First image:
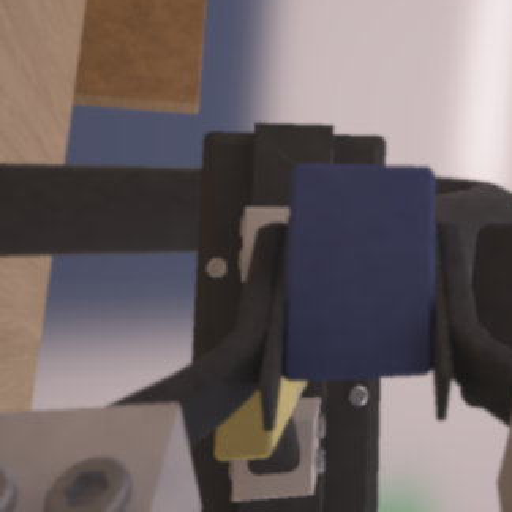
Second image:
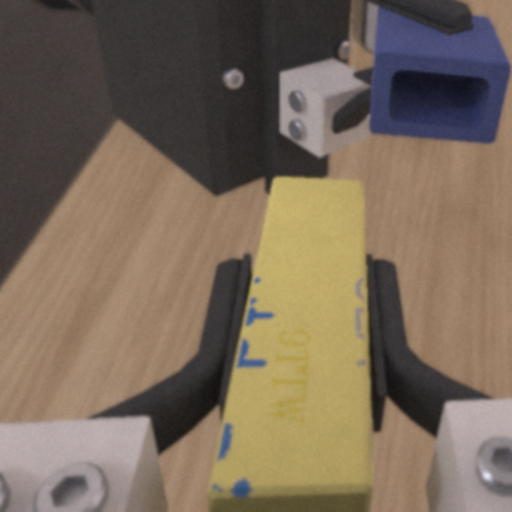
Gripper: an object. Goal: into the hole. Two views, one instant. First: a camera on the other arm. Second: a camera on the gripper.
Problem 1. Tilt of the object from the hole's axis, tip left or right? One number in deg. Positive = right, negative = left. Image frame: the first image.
-1.4
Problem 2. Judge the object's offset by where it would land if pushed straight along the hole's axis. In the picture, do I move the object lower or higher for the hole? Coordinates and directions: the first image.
Move it higher in the picture.
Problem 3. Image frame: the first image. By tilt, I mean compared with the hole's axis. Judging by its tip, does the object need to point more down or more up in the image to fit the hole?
up
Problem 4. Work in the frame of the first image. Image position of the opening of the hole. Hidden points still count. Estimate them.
[361, 269]
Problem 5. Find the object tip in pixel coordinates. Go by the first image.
[245, 405]
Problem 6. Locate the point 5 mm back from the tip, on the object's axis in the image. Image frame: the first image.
[251, 398]
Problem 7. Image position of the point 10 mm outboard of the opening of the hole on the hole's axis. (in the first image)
[361, 270]
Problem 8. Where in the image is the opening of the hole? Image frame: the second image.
[438, 100]
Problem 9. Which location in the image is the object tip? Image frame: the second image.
[318, 196]
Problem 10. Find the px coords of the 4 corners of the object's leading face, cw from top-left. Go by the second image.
[276, 177], [360, 181], [357, 214], [277, 211]
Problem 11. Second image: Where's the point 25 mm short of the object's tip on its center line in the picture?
[310, 290]
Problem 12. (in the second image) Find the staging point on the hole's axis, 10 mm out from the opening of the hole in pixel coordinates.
[442, 125]
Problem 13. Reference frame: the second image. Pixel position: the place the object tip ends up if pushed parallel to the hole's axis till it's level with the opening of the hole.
[323, 169]
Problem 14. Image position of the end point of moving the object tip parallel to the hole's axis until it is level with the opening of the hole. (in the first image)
[234, 418]
